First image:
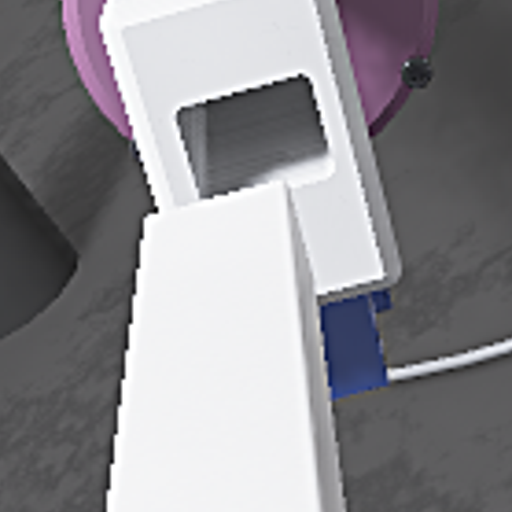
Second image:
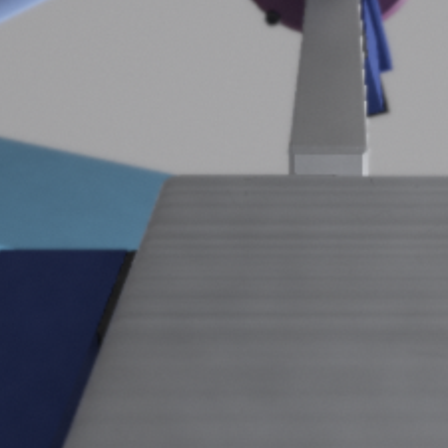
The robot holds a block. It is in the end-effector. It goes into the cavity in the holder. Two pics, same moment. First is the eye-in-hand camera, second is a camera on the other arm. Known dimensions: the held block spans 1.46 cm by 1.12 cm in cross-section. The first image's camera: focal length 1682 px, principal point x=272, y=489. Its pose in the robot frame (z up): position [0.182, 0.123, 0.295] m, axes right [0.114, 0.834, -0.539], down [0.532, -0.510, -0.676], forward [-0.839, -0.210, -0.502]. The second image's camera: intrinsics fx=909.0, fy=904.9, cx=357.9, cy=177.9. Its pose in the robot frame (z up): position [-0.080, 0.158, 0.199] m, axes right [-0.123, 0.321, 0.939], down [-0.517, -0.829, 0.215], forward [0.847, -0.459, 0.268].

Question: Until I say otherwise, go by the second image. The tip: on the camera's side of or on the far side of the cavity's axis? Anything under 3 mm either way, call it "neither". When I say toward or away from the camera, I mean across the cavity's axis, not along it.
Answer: Far side

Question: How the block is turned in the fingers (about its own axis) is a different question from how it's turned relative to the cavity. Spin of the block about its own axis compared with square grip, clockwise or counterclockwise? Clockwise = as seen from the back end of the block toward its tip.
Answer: Counterclockwise

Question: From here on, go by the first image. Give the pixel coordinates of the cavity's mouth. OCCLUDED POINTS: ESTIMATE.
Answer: x=255, y=143

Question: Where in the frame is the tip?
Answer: x=230, y=247

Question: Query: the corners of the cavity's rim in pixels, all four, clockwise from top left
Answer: x=172, y=109, x=309, y=71, x=336, y=175, x=203, y=212

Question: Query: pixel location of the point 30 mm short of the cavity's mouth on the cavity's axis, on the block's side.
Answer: x=260, y=230

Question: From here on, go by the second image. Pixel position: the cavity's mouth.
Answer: x=354, y=259

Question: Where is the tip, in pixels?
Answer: x=328, y=195

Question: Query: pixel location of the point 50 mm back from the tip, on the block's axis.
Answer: x=332, y=69

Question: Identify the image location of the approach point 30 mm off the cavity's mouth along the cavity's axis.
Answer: x=351, y=148

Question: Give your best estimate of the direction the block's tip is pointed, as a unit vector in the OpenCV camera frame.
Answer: [0.02, 0.46, -0.89]

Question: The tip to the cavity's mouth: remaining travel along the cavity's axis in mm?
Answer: 23 mm

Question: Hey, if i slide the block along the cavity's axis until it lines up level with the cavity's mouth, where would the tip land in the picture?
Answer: x=326, y=286

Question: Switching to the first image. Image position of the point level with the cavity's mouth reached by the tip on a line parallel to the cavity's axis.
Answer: x=229, y=179

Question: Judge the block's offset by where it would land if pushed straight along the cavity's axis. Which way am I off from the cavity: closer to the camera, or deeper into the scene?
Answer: Deeper into the scene.
